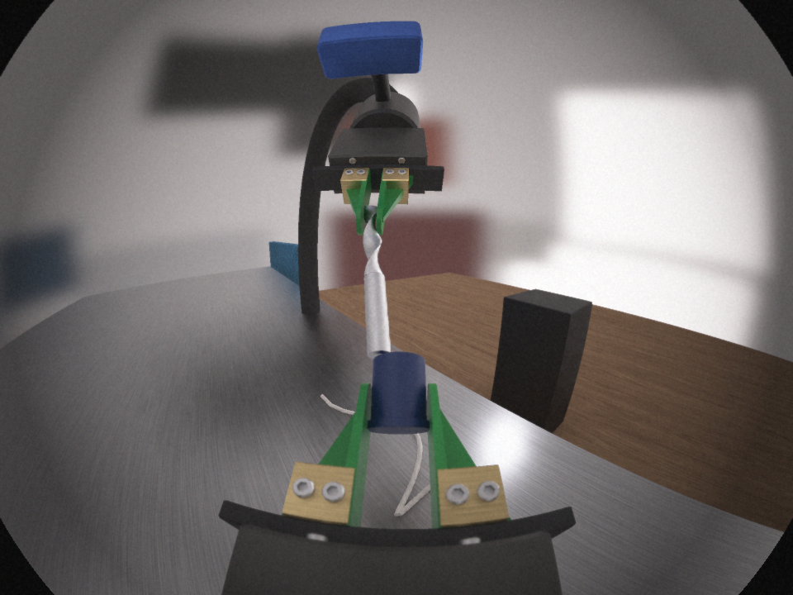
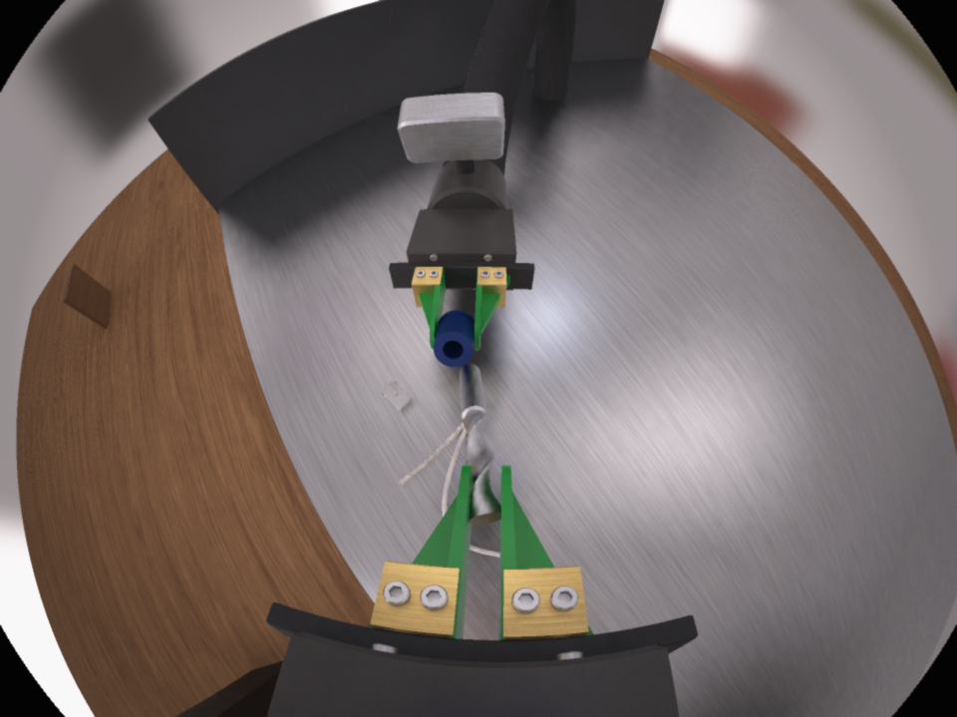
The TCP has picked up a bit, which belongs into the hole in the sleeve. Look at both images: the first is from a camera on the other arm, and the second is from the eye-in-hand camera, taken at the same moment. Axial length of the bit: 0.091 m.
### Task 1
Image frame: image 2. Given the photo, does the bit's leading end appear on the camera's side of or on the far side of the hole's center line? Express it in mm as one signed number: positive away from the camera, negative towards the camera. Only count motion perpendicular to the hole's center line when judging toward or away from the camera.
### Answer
8
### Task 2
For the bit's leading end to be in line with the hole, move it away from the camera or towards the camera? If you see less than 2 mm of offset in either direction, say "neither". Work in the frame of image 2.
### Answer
Towards
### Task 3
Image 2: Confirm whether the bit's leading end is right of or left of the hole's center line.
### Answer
Right
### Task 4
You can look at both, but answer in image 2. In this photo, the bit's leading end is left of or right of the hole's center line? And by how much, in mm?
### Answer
Right, 10 mm
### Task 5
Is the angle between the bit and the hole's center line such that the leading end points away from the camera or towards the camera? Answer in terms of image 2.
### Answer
Away
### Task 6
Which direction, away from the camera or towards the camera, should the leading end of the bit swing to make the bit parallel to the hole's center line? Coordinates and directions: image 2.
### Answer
Towards
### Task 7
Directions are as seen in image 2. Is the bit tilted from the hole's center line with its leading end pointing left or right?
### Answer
Left
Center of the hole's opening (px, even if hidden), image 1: (399, 361)
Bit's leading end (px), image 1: (379, 356)
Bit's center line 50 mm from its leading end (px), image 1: (373, 262)
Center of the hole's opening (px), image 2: (452, 349)
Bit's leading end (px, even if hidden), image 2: (469, 372)
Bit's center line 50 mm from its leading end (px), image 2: (476, 431)
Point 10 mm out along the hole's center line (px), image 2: (451, 359)
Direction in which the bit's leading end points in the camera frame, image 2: [-0.08, -0.41, 0.91]
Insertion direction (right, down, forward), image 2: [0.02, -0.47, 0.88]
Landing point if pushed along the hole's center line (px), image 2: (470, 366)
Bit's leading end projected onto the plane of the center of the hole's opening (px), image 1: (379, 369)
